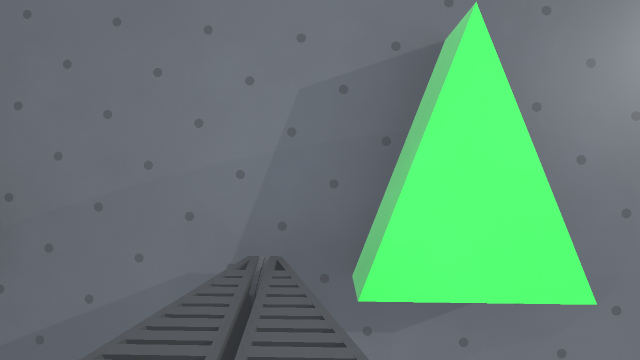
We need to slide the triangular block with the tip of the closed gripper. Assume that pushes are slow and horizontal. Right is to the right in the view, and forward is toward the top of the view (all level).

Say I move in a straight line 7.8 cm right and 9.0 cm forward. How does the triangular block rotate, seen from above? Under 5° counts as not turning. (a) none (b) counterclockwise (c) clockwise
c
